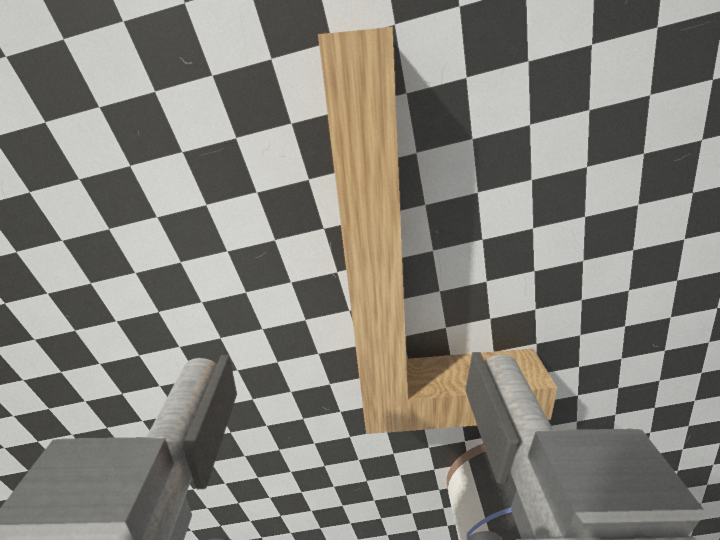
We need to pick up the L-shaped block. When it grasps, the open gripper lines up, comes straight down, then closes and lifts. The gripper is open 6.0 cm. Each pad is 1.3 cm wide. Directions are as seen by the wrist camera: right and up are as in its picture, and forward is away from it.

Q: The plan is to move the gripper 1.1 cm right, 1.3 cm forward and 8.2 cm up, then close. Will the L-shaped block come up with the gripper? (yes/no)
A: yes

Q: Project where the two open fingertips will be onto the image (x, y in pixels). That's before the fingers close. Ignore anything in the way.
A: (287, 79) and (493, 79)

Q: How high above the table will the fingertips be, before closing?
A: 1.2 cm

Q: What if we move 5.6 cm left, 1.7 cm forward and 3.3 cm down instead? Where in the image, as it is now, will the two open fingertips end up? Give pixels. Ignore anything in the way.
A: (66, 470) and (268, 466)

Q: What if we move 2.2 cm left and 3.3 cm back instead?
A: (39, 426) and (391, 420)

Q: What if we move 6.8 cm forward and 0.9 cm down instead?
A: (284, 353) and (424, 351)

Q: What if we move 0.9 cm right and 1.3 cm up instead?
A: (267, 321) and (501, 319)

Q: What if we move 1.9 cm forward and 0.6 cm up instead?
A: (253, 337) and (451, 335)

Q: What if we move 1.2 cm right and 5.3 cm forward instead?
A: (308, 338) and (461, 336)
